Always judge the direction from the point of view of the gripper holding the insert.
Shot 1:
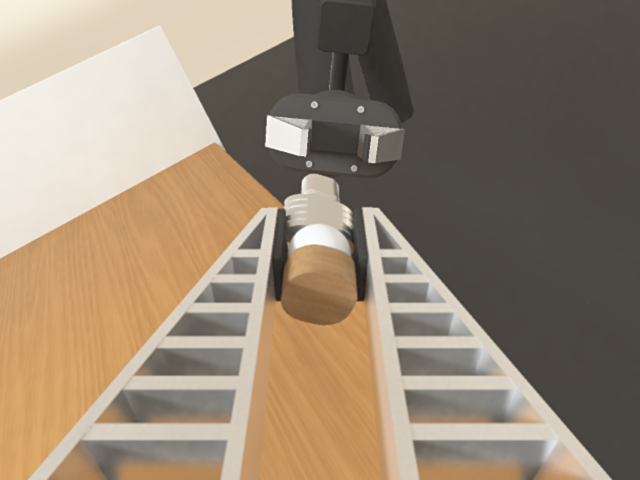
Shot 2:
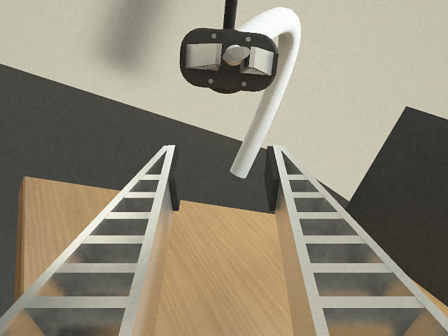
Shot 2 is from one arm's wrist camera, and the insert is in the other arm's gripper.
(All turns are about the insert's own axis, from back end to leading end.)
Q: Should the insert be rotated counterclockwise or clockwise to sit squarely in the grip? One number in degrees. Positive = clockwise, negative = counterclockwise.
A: -19
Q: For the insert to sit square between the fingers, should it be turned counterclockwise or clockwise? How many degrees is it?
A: counterclockwise, 19°
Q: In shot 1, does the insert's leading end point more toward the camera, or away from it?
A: away
